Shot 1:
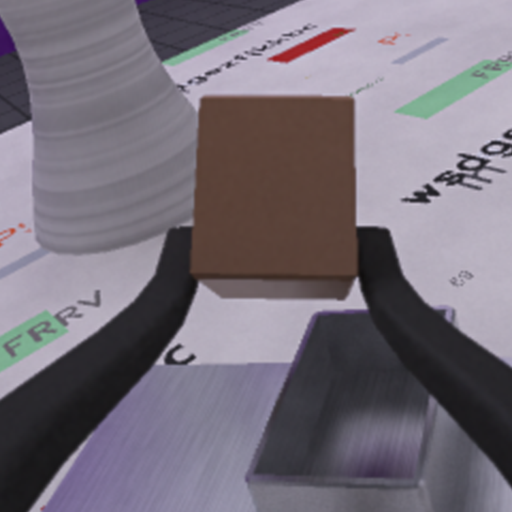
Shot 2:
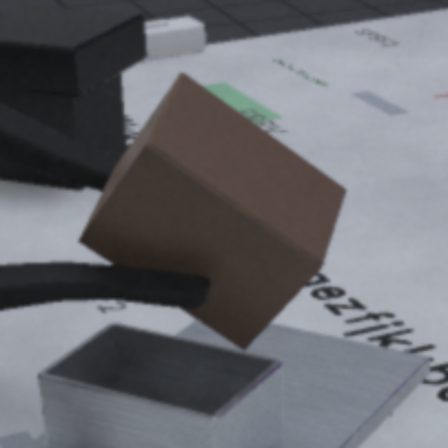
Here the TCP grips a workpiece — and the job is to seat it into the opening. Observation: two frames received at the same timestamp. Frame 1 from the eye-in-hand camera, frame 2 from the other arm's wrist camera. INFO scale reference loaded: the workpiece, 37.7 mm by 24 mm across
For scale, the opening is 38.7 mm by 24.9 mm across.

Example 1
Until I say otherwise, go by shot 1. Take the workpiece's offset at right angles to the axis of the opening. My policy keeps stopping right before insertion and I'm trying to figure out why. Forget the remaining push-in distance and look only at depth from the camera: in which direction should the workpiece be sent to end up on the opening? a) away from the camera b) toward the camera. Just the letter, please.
b

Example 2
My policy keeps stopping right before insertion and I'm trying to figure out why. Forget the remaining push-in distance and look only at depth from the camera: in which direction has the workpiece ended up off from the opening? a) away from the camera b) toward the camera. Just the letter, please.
a

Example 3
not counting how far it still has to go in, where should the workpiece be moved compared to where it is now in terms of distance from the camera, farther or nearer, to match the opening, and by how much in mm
nearer, 4 mm

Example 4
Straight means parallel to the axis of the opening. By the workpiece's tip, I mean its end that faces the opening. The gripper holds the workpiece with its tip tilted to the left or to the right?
The tip is tilted to the left.

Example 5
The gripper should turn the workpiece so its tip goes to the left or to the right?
So the tip goes to the right.

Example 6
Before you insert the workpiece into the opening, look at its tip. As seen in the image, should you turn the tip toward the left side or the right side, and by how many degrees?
The right side, 18 degrees

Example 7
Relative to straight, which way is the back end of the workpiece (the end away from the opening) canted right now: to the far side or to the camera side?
Far side

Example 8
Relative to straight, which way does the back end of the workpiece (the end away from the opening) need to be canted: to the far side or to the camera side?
Camera side

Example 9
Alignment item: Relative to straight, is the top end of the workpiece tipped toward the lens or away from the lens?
The top end is tipped 36° away from the lens.

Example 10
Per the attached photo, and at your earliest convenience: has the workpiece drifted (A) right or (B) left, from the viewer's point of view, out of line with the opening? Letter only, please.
B

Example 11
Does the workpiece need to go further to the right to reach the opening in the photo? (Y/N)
Y

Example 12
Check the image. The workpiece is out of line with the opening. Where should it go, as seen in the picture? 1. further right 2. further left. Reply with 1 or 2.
1
